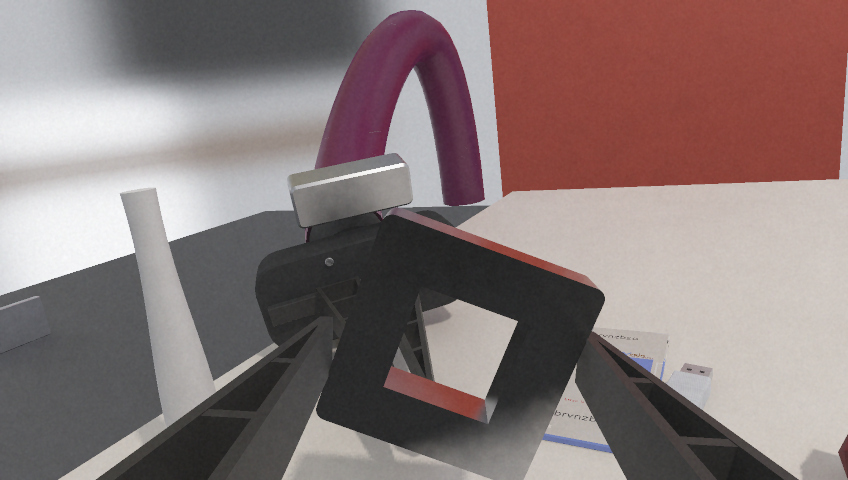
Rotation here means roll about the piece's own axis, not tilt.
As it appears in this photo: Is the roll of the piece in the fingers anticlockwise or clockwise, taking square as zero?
clockwise
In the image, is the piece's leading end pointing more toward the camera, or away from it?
away
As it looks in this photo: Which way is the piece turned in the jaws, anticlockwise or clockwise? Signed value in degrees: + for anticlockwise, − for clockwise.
-17
